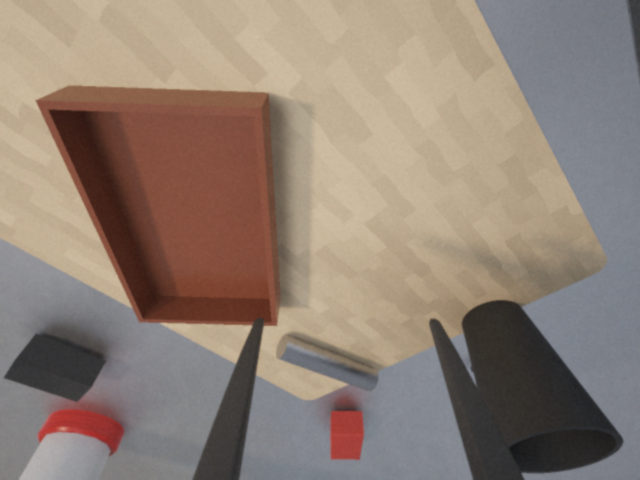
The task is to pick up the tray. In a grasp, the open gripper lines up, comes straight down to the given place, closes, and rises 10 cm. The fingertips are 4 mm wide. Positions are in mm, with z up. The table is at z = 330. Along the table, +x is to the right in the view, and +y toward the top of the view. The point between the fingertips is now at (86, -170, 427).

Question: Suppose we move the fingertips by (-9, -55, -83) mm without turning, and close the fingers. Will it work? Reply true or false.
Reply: false
